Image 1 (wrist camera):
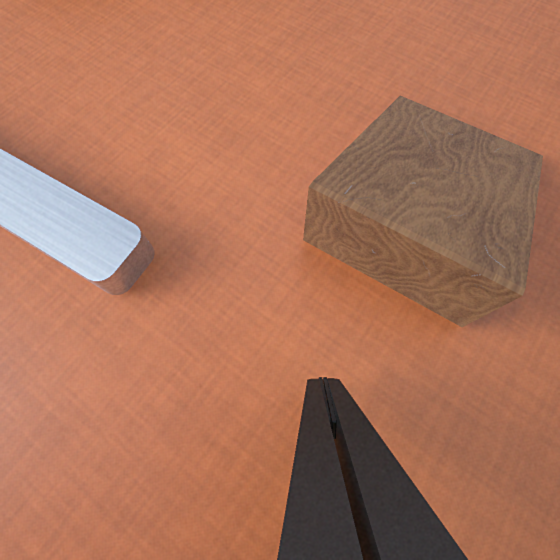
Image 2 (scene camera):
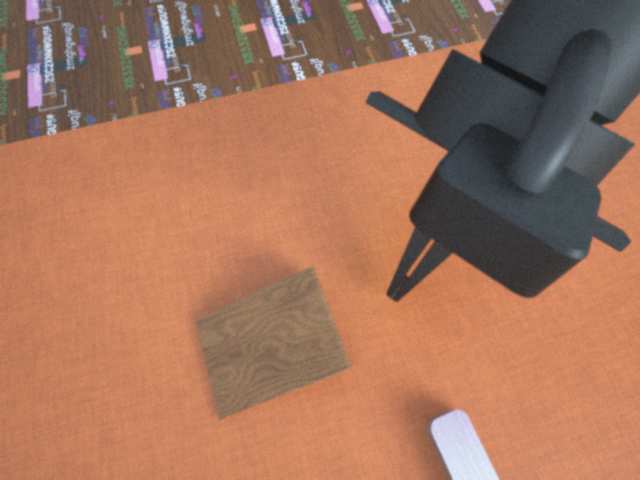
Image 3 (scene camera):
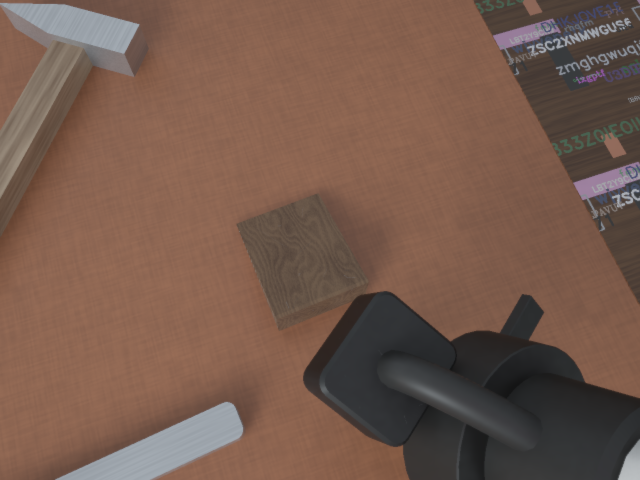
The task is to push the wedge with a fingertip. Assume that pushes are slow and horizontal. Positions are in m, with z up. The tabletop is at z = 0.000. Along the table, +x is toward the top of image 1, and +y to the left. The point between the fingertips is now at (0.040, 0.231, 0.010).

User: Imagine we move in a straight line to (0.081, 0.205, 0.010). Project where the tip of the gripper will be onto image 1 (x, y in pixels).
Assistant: (405, 239)

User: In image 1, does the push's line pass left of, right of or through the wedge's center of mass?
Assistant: Through it

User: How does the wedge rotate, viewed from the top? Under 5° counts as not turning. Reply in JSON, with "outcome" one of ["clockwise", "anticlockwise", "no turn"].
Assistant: {"outcome": "no turn"}
